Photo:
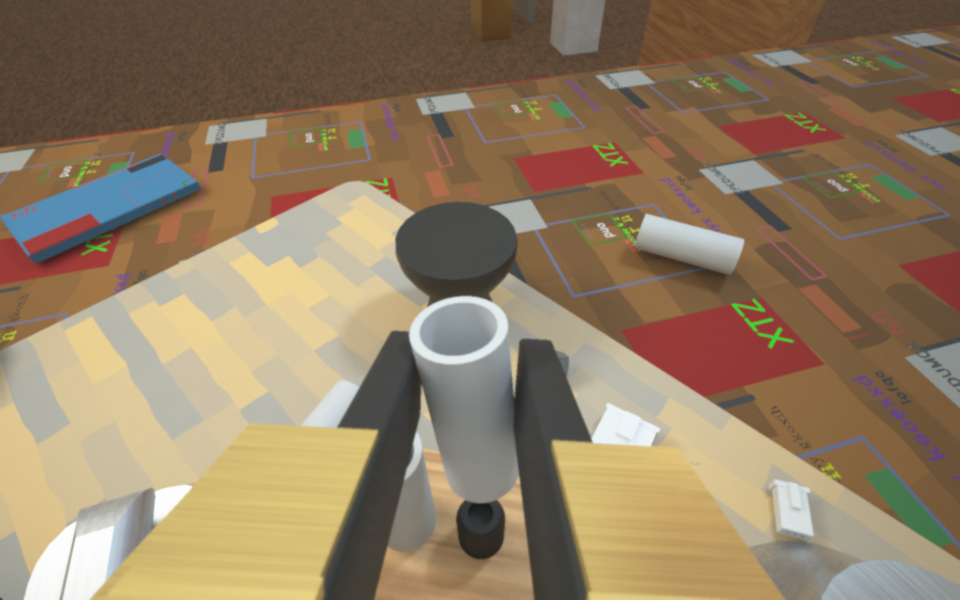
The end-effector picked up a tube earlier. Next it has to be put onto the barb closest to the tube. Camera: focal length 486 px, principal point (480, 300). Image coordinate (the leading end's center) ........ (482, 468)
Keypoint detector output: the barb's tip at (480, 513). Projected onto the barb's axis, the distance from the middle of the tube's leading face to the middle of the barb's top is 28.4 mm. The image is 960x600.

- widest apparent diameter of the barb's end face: 41 px
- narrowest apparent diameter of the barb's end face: 39 px
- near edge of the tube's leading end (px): (482, 503)
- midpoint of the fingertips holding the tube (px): (468, 376)
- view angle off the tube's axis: 32°
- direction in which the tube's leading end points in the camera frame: [0.10, 0.77, 0.63]
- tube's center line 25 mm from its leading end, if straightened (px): (481, 422)
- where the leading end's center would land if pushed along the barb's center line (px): (483, 507)

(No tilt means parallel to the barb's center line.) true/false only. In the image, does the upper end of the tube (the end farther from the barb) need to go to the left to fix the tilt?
false

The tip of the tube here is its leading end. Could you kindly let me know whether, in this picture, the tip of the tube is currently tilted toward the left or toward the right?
The tip is tilted toward the right.

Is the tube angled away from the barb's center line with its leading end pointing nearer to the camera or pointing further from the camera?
nearer

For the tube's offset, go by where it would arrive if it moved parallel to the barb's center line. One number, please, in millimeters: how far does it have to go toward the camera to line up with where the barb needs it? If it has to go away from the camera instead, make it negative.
+1.9 mm

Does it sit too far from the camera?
Yes.
